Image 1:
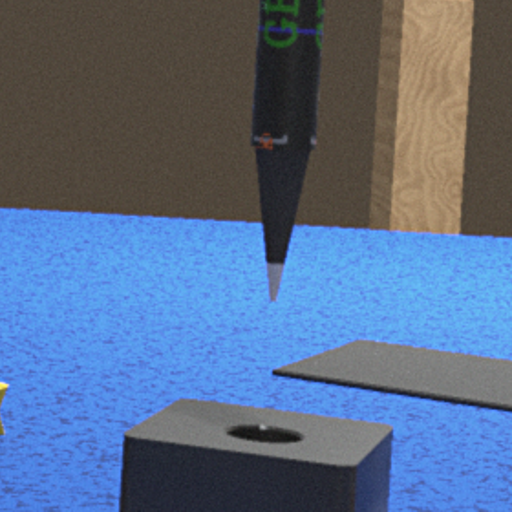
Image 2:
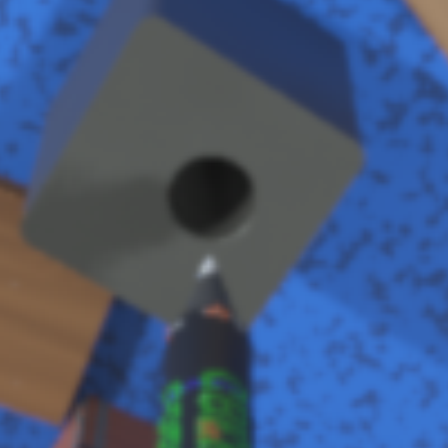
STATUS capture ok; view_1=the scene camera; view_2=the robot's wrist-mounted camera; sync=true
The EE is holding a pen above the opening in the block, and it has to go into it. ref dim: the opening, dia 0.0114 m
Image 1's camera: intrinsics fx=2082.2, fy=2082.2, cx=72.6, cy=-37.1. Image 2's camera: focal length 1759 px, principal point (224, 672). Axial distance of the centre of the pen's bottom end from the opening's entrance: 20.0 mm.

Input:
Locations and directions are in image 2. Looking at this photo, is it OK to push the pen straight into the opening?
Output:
Yes. It's lined up and straight, so slide it straight in.
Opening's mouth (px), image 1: (264, 434)
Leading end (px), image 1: (272, 301)
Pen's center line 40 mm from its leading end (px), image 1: (289, 37)
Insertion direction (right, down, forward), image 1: [-0.06, 1.00, -0.01]
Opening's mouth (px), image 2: (212, 199)
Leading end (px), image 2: (210, 262)
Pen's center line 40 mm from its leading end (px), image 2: (207, 419)
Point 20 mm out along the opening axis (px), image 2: (210, 262)
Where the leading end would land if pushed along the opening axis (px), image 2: (212, 199)
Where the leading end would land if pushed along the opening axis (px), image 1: (264, 434)
